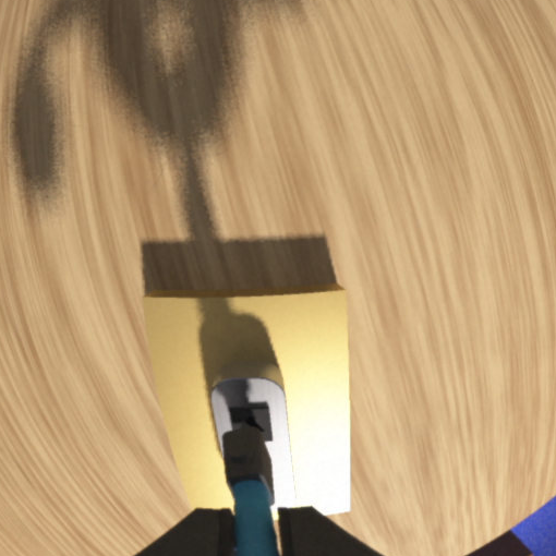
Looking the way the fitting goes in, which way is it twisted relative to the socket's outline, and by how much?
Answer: Counterclockwise, 9°
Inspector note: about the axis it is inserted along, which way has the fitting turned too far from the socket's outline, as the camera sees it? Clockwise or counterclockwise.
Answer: counterclockwise
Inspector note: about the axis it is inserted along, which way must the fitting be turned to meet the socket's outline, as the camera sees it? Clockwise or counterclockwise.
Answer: clockwise
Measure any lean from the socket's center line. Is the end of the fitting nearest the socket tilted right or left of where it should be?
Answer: left
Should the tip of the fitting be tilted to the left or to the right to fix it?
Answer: The tip should be tilted to the right.
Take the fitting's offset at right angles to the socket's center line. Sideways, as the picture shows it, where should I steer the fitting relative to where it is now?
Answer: Further right
